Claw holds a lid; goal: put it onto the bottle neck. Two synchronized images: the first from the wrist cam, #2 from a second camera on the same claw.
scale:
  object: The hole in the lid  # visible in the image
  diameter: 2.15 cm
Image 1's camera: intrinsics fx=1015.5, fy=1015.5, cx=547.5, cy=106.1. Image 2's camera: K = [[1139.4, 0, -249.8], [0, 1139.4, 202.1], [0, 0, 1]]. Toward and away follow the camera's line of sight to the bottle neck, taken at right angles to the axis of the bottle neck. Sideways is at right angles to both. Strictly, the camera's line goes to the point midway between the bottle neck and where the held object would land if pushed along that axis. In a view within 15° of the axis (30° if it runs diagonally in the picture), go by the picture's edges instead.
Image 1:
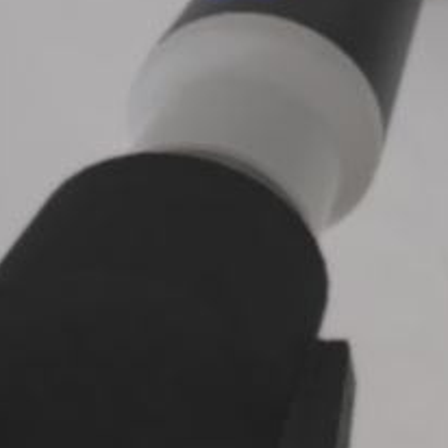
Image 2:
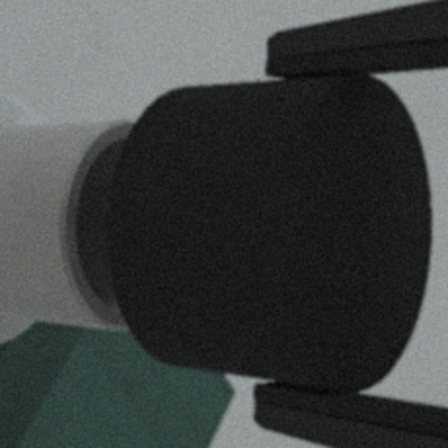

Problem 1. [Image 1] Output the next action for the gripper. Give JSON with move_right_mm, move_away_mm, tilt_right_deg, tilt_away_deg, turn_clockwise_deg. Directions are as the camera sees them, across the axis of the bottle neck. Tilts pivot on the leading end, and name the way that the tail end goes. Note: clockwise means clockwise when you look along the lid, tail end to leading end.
{"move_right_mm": 0.2, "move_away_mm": 0.3, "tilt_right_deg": 0, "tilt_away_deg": 0, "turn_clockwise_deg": 0}
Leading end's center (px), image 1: (183, 274)
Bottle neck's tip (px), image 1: (204, 237)
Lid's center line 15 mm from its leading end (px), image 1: (120, 400)
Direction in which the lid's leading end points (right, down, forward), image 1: [0.00, -0.49, 0.87]
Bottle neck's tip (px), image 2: (129, 225)
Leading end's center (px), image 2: (188, 226)
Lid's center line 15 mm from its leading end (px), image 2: (357, 233)
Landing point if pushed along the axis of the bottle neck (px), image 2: (132, 224)
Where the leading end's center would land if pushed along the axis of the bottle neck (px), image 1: (203, 234)
